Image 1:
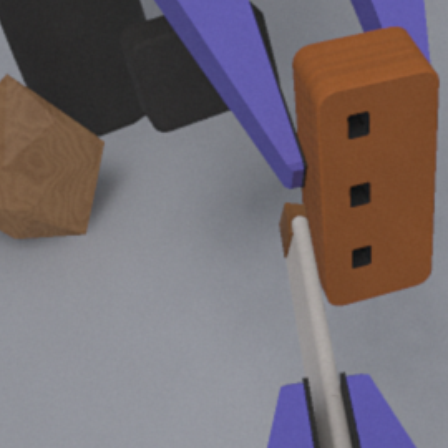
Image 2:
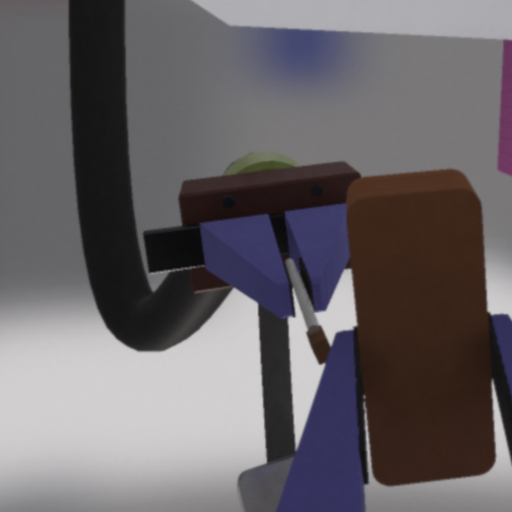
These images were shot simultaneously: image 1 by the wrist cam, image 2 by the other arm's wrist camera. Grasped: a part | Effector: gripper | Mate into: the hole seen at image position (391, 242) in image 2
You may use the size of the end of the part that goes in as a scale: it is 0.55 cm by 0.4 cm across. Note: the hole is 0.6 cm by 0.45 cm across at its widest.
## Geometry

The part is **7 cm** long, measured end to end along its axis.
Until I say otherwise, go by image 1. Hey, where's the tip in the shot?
(291, 214)

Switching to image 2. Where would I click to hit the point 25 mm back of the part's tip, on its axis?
(310, 317)

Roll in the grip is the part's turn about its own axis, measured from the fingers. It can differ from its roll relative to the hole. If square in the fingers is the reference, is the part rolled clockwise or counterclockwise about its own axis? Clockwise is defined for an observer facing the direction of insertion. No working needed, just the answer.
Clockwise

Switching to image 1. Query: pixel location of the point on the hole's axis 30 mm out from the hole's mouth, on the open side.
(414, 362)

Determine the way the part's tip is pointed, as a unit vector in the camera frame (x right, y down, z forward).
[-0.14, -0.58, 0.80]

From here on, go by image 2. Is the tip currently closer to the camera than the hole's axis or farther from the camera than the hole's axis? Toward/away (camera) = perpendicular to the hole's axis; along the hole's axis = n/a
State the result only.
Farther

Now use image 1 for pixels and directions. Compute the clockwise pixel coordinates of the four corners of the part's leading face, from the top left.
(284, 201), (305, 203), (299, 227), (278, 225)

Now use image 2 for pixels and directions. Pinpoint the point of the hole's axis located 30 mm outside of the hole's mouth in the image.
(385, 201)

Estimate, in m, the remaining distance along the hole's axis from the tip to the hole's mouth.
0.0118 m

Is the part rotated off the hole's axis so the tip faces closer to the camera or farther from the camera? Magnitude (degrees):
6° closer

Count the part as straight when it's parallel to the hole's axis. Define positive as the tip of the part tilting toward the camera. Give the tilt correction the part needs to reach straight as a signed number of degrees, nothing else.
-6

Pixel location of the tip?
(322, 352)

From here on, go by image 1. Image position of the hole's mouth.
(361, 257)

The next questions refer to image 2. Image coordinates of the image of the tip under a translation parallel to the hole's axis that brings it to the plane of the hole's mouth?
(320, 377)

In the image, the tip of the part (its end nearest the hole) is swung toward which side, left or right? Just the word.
right

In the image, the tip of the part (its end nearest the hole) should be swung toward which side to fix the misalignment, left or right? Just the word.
left

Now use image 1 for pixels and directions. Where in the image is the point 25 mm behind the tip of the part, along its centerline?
(308, 307)

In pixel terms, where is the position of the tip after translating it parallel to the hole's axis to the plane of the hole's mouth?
(274, 174)

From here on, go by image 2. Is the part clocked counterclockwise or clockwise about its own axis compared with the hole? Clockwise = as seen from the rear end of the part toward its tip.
Clockwise
